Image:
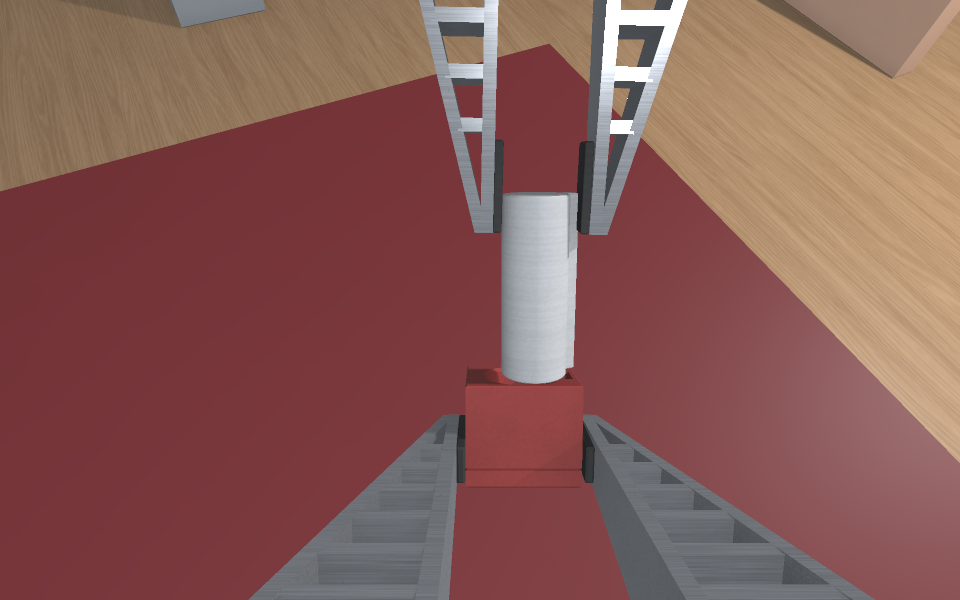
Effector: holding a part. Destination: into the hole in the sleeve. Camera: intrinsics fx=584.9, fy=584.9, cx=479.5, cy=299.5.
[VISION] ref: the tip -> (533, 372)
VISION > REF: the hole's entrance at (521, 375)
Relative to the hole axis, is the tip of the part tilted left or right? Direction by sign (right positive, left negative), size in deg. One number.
0
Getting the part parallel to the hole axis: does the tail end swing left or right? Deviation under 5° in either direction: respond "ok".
ok
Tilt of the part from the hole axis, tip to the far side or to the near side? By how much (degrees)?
8° to the far side
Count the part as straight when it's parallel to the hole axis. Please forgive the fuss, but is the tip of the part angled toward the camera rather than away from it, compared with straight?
No
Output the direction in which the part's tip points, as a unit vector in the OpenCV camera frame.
[0.01, 0.97, 0.25]
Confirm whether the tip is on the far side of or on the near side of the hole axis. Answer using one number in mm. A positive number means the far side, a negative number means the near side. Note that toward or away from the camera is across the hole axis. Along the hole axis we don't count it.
-1.7
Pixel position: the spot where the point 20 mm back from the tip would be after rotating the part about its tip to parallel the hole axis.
(534, 301)
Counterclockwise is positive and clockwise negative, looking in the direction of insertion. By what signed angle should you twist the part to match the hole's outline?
-25°
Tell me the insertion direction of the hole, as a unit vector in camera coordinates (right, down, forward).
[0.00, 0.99, 0.11]
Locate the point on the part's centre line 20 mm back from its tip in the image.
(534, 303)
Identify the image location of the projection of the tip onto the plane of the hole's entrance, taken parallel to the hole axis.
(533, 376)
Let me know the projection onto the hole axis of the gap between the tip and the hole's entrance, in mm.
1.3
